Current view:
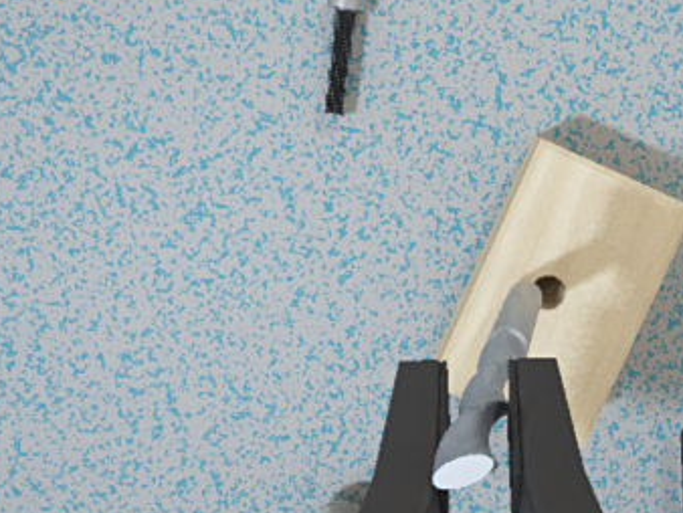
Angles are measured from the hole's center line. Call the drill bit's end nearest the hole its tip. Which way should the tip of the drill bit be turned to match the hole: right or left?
Left
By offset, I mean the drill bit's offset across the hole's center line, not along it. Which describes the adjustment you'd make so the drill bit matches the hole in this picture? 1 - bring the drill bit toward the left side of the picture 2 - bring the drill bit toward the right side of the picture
2
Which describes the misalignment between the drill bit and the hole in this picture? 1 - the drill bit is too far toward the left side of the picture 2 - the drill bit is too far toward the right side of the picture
1
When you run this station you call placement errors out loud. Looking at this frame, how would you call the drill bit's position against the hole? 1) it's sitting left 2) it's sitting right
1
